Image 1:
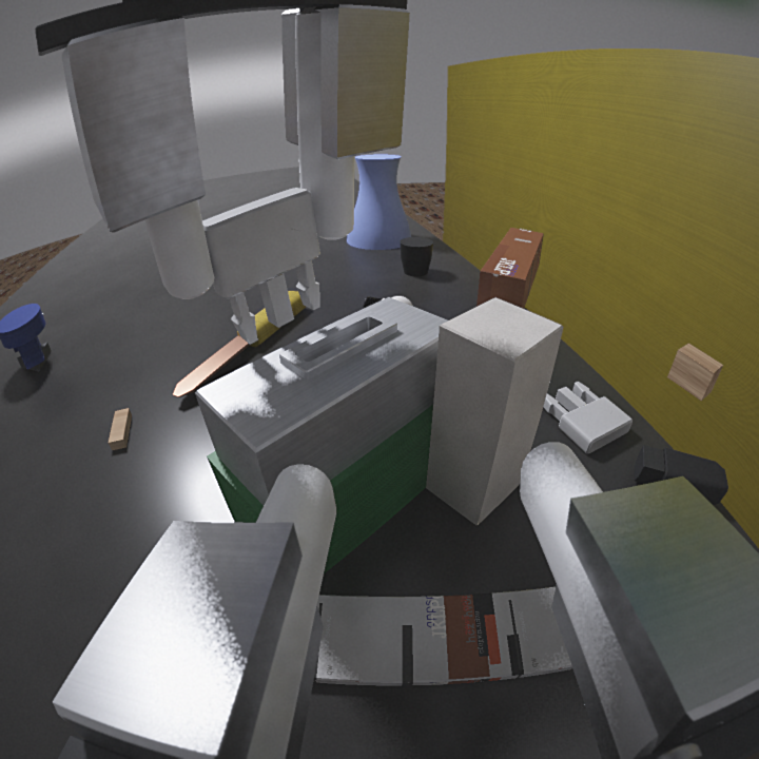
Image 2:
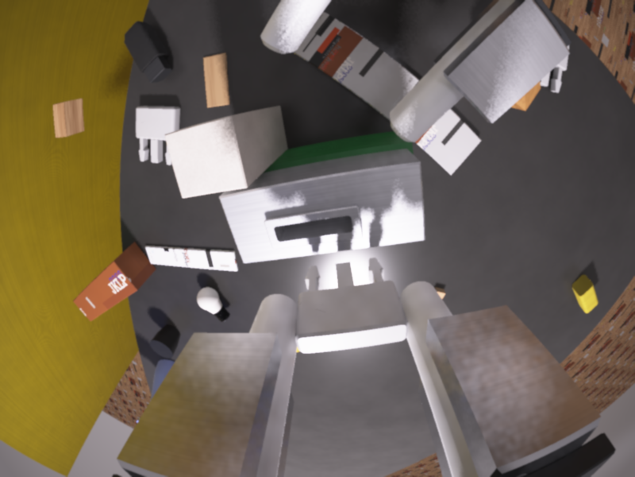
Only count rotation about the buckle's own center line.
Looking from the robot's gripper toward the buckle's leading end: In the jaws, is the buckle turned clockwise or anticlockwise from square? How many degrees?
3° anticlockwise
